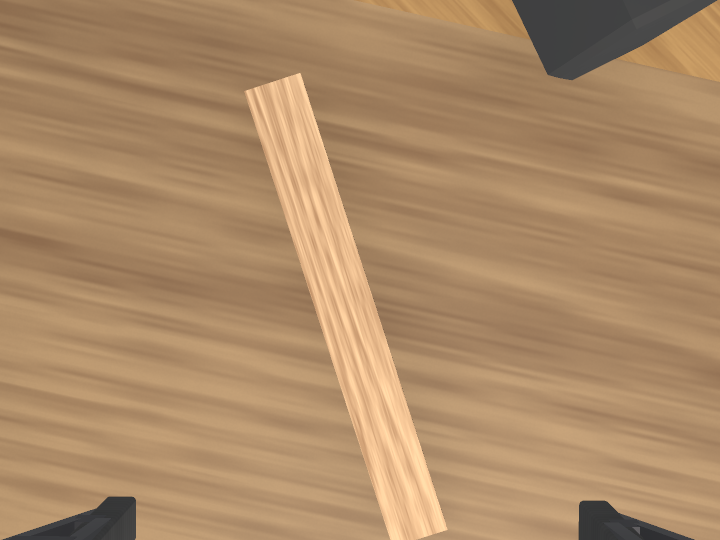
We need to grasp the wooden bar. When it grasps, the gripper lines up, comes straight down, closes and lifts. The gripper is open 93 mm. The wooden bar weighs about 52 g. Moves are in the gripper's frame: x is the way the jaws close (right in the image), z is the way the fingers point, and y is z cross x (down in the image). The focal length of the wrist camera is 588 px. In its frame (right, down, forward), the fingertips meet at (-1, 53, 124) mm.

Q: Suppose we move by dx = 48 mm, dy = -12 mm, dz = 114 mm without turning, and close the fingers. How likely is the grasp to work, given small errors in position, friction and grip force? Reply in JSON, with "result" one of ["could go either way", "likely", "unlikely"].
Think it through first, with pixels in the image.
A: Open fingertips: (363, 359) and (593, 361)
Their height above the table: 12 mm
Way in: a finger hits the wooden bar at (348, 373).
Answer: {"result": "unlikely"}

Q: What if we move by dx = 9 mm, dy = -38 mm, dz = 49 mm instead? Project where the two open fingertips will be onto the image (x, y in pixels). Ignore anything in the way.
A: (230, 312) and (548, 315)

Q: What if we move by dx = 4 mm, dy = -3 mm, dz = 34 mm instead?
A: (200, 447) and (547, 450)

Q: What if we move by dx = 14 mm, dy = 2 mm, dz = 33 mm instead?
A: (234, 471) and (583, 474)

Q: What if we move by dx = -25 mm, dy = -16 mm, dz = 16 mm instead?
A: (56, 419) and (449, 423)

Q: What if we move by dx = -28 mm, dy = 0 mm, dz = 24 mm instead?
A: (60, 473) and (429, 476)
